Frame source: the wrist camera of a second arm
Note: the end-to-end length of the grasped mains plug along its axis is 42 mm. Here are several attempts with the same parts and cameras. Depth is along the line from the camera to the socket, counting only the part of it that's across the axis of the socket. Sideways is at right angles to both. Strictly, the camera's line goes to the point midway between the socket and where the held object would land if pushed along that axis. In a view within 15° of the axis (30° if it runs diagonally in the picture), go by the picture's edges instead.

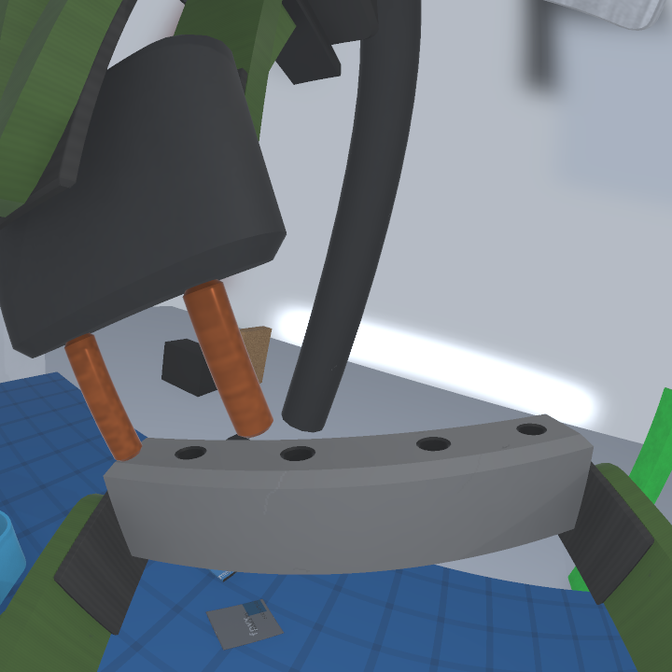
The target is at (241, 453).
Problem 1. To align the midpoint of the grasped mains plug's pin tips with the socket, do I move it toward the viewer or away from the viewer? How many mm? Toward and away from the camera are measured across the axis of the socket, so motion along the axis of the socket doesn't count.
away, 14.4 mm
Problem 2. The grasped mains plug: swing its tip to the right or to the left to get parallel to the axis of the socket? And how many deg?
left, 15°
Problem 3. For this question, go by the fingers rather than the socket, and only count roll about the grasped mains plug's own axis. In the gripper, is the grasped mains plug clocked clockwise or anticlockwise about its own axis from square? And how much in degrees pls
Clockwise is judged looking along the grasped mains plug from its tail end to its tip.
anticlockwise, 13°
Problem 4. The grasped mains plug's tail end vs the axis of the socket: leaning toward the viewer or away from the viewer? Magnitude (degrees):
toward, 1°
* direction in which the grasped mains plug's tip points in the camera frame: [0.29, 0.93, 0.22]

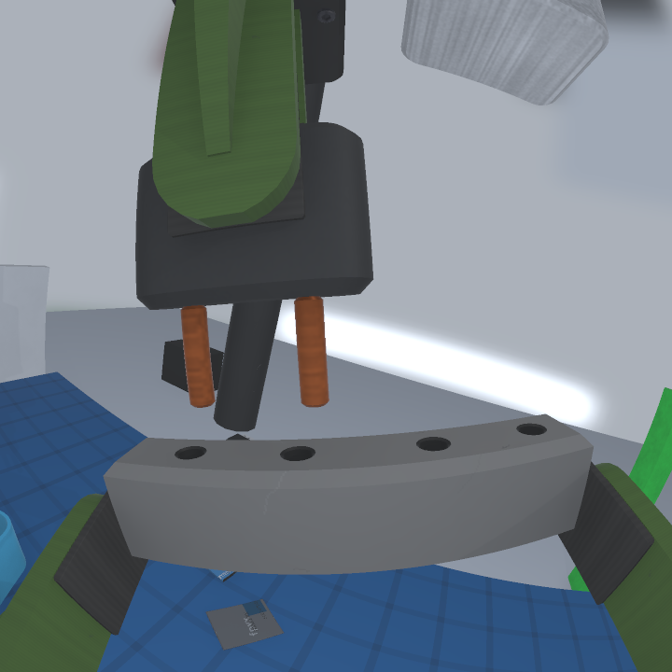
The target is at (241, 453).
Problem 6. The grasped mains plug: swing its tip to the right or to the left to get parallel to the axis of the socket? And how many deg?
0°
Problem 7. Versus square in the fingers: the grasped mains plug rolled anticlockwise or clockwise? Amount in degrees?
clockwise, 4°
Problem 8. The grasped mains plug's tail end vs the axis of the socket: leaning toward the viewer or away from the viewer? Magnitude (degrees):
away, 1°
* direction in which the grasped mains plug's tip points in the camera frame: [0.06, 0.99, 0.08]

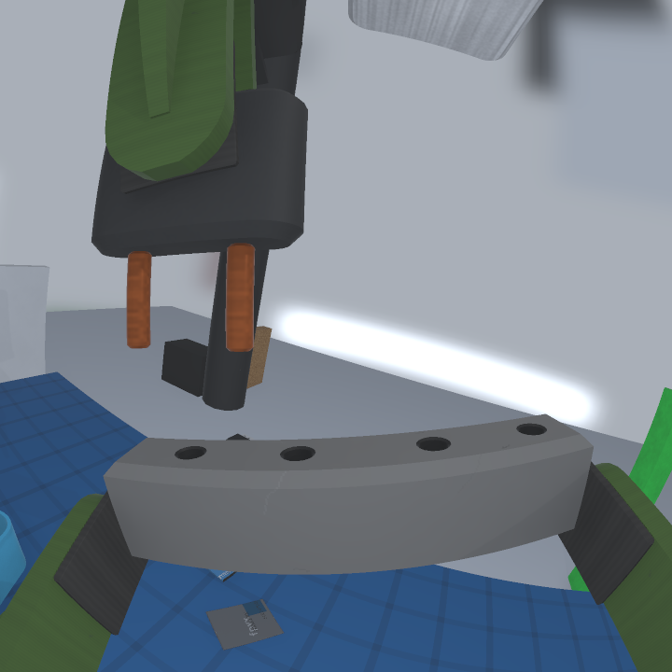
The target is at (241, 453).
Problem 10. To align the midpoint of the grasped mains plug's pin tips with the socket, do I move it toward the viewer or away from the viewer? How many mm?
toward, 3.2 mm
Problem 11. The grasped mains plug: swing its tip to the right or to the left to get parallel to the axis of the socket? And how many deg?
right, 4°
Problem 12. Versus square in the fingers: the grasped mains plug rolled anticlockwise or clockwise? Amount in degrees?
clockwise, 4°
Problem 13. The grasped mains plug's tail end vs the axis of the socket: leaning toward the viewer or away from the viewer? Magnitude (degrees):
away, 1°
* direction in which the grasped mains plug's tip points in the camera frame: [-0.01, 1.00, 0.06]

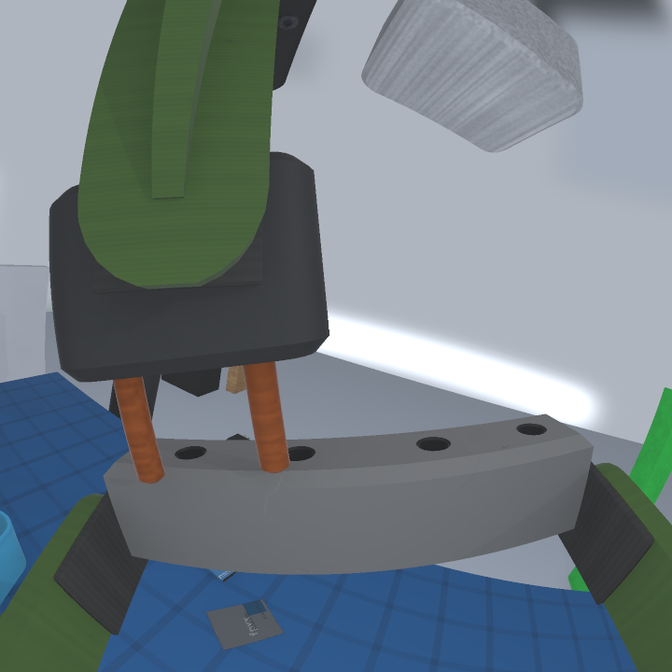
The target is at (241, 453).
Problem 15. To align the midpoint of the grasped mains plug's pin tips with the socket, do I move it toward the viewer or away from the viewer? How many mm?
away, 7.4 mm
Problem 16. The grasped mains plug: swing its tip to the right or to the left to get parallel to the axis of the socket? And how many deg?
left, 2°
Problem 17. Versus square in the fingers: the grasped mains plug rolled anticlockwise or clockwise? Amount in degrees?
clockwise, 7°
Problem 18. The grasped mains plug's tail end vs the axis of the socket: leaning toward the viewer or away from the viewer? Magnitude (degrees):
0°
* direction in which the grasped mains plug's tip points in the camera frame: [0.10, 0.99, 0.12]

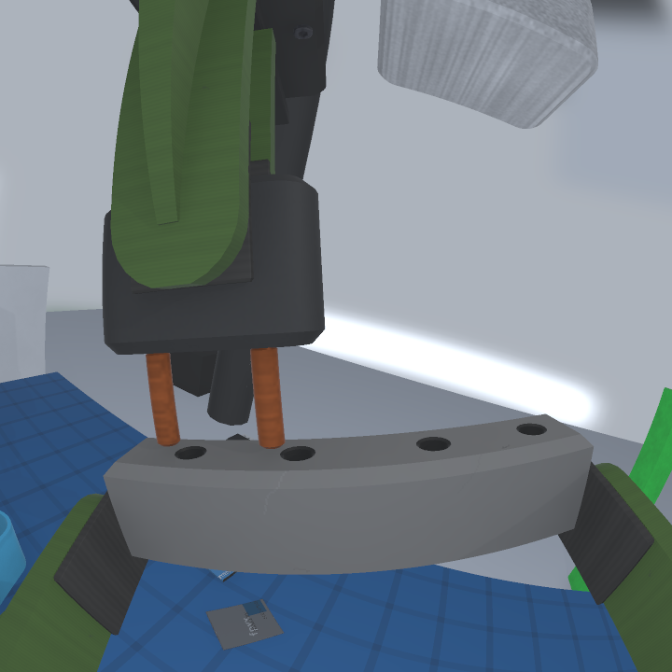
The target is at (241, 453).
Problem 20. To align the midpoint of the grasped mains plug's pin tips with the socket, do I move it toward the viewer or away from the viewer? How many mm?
toward, 1.6 mm
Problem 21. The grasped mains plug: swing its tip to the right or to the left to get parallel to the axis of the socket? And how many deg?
right, 1°
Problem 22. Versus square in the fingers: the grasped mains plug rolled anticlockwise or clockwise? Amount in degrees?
0°
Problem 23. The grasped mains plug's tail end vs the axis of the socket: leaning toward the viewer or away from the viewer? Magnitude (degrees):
away, 3°
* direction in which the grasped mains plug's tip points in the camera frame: [0.06, 1.00, 0.05]
